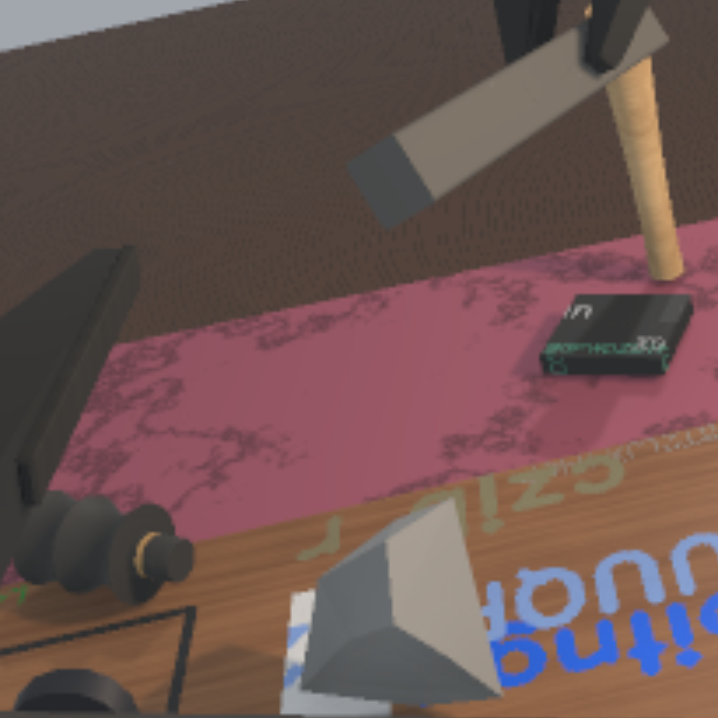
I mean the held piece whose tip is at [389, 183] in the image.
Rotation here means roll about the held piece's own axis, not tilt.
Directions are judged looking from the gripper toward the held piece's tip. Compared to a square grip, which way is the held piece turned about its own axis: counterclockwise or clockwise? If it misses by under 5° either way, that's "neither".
clockwise
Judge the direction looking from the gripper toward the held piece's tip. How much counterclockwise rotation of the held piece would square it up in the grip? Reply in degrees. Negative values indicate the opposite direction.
+9
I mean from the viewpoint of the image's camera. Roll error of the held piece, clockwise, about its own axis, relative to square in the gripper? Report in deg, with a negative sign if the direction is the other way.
-9
